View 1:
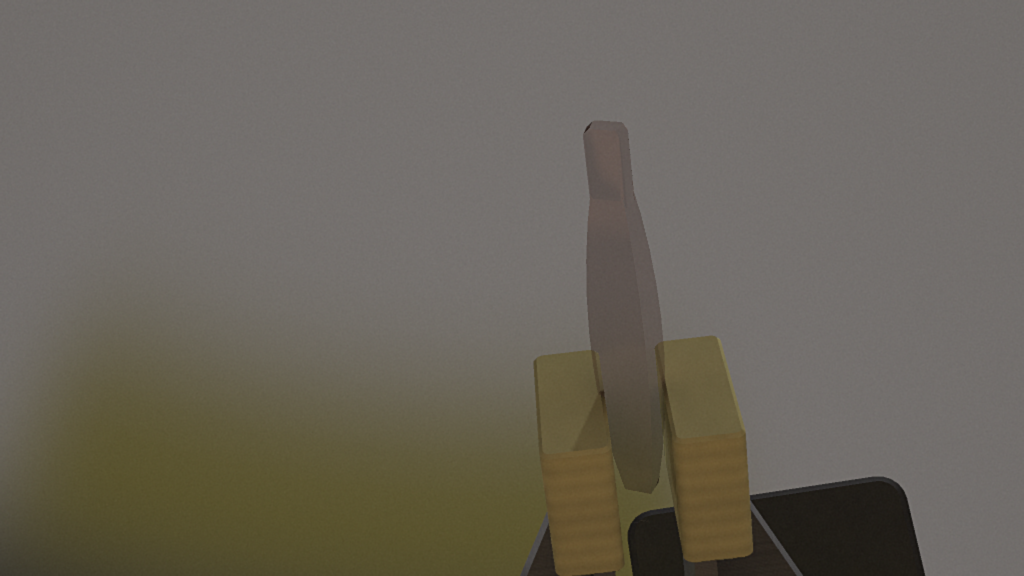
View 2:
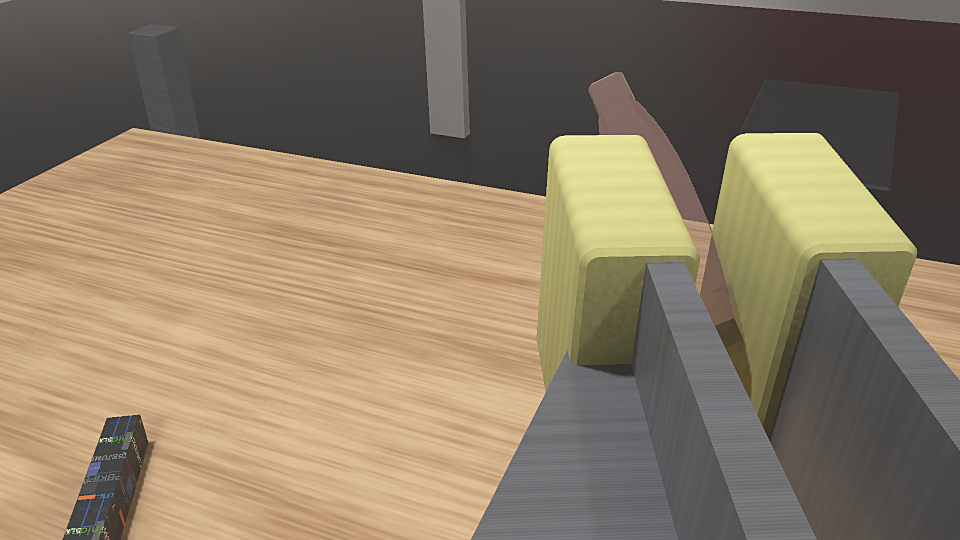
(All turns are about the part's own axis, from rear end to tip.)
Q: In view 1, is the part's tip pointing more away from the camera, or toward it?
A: toward
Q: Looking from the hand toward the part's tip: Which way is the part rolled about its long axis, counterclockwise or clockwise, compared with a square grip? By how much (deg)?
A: counterclockwise, 28°
